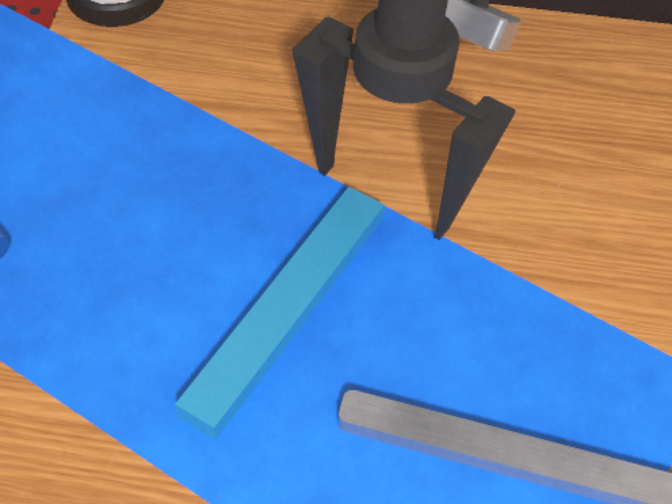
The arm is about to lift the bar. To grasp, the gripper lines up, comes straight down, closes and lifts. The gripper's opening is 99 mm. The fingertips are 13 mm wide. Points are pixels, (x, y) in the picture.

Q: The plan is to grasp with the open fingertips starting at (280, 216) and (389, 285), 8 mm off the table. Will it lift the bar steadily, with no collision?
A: Yes
